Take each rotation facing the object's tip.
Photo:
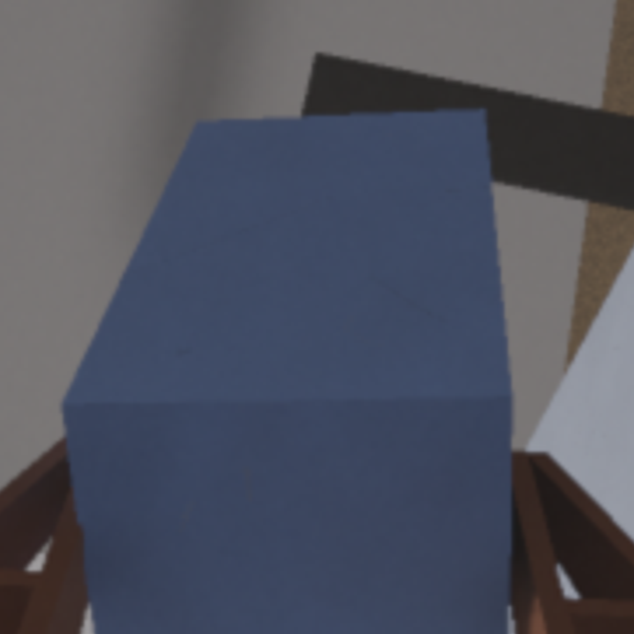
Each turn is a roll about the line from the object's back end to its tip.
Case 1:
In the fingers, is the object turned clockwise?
Yes
